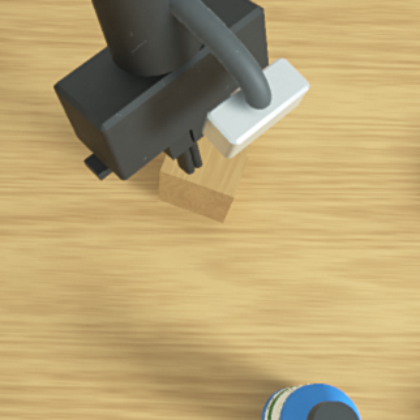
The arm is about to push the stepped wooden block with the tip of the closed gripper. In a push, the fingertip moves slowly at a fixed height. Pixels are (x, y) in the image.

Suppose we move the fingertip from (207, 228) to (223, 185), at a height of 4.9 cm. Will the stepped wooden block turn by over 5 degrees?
Yes
